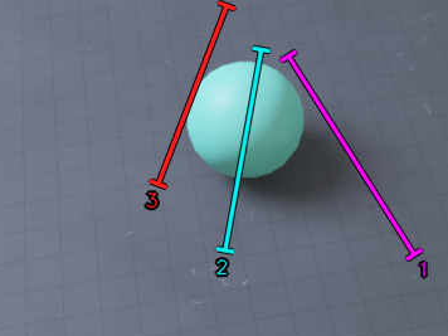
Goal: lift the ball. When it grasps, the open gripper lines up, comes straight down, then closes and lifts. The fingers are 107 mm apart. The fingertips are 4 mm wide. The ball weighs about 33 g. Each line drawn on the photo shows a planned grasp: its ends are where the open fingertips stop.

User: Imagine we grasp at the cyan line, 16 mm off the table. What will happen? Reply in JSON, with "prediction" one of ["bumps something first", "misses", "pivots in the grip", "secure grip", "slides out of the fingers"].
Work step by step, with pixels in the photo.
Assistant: Open fingertips: (225, 250) and (261, 49)
Way in: clear.
The fingers overlap it by 31 mm from their tips.
Width at the pads: 47 mm
Once gripped, the pads press on it head-on.
Weight: about 33 g
Center of mass: (245, 119), 0 mm horizontally from the middle of where it's gripped
The pads can hold that.
Answer: {"prediction": "secure grip"}
